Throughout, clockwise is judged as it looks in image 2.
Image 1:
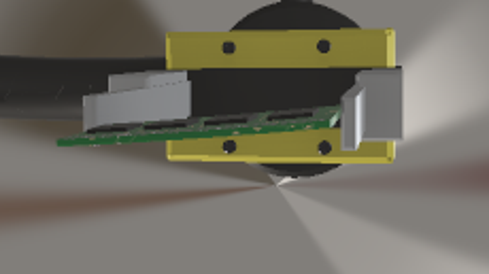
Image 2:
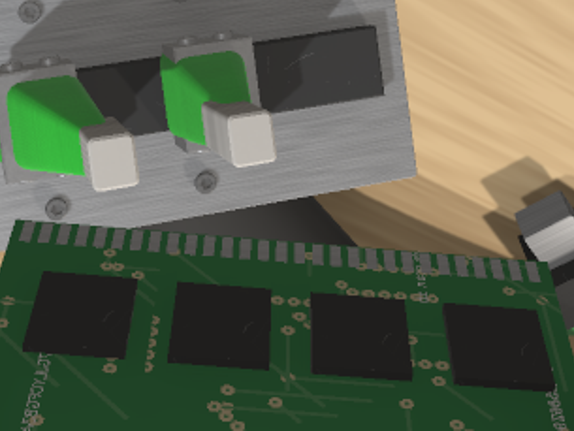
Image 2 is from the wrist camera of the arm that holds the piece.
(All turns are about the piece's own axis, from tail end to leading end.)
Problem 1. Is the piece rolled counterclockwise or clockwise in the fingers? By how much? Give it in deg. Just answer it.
Clockwise, 5 degrees
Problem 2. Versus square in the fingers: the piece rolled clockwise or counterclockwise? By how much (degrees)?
Clockwise, 5 degrees
